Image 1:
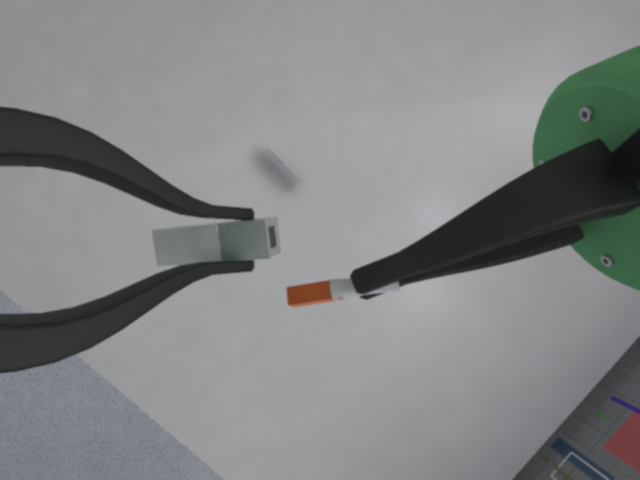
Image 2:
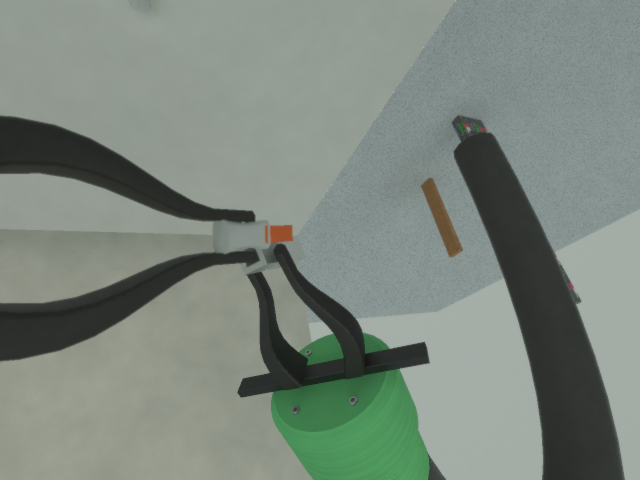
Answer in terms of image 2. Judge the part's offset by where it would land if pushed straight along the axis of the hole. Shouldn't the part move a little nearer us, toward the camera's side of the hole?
No
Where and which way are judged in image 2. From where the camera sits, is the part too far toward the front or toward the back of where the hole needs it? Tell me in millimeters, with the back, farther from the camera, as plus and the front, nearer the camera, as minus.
-22 mm
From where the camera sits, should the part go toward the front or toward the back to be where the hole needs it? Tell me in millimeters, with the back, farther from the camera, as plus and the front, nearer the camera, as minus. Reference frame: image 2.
+22 mm
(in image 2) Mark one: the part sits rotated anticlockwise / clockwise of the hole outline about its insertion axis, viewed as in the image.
clockwise
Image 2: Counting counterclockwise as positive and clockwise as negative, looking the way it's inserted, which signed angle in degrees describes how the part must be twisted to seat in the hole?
24°
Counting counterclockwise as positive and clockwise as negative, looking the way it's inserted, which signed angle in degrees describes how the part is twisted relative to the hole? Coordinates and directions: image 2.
-24°
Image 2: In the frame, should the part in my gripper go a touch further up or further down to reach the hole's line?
down
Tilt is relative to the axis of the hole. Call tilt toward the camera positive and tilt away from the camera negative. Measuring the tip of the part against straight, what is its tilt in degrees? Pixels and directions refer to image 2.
+6°
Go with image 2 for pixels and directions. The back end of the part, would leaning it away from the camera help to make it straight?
No
